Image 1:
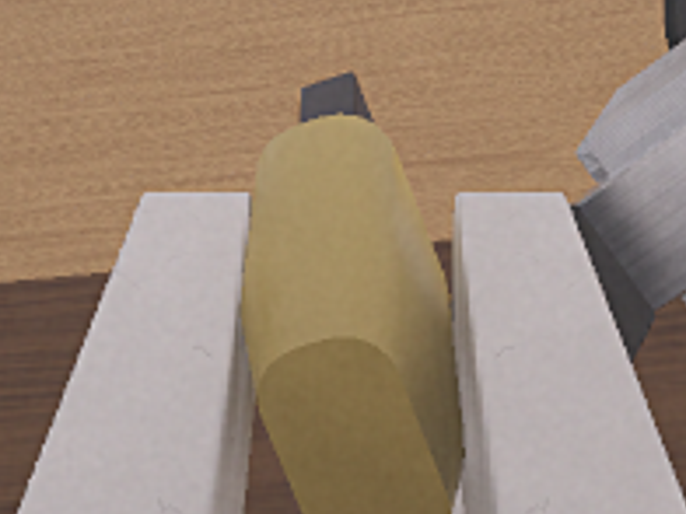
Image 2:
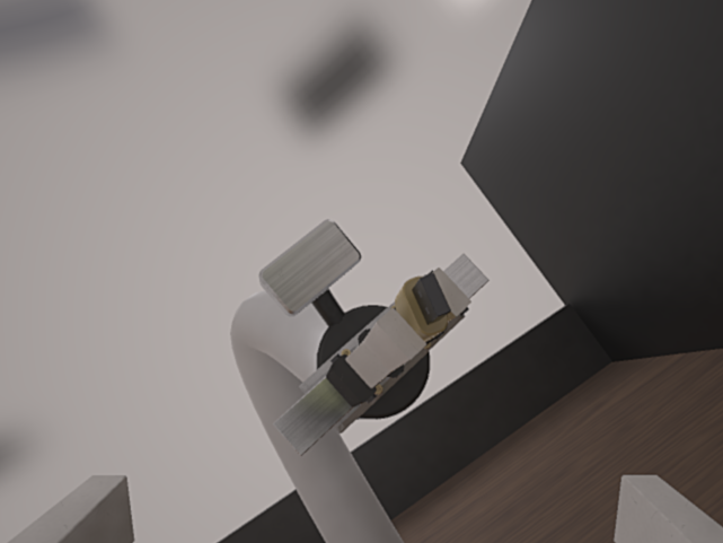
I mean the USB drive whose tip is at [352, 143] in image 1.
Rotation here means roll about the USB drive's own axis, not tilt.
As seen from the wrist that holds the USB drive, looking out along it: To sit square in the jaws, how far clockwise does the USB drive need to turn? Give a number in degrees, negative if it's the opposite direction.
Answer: 19.8
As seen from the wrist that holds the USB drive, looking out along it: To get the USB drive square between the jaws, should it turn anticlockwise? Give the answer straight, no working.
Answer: No
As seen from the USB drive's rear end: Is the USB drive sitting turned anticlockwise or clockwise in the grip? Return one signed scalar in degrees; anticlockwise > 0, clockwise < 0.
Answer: 19.8
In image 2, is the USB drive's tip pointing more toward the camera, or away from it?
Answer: Toward
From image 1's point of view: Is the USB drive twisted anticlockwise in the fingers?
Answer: Yes
